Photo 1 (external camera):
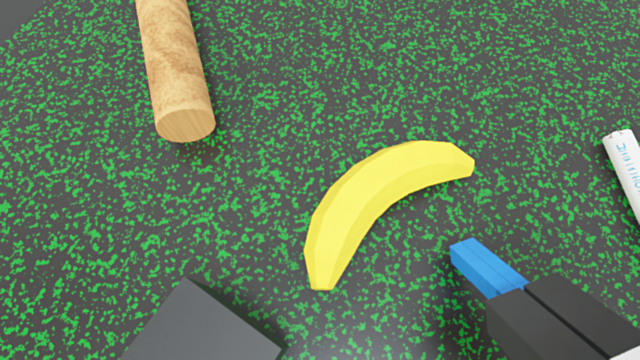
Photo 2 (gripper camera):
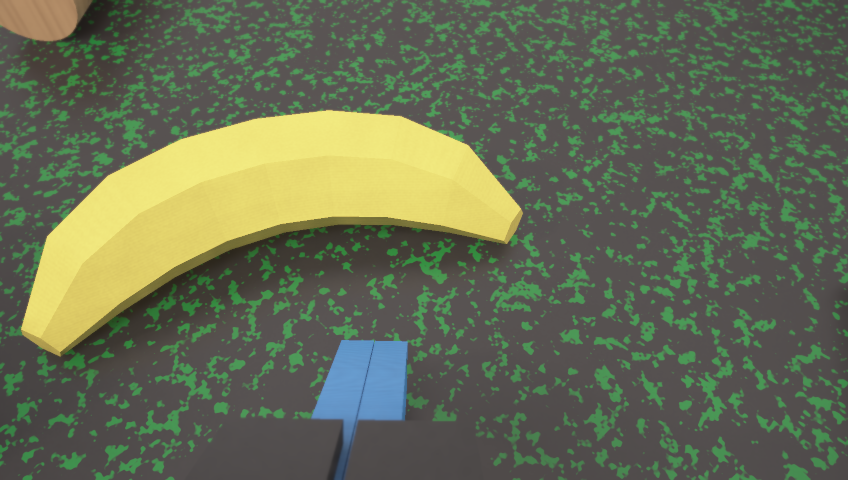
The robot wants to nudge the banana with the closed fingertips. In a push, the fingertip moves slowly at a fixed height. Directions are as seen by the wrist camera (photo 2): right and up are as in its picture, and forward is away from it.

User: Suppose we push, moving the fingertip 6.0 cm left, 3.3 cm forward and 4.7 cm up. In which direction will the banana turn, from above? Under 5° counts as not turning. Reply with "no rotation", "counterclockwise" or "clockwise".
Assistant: clockwise

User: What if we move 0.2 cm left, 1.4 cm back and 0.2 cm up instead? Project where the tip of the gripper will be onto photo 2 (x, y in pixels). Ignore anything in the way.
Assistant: [361, 369]

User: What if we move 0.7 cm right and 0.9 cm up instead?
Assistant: [407, 326]

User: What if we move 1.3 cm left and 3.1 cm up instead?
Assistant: [318, 229]

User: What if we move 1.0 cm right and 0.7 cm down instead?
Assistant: [417, 395]

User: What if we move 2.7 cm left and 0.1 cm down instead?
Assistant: [254, 370]
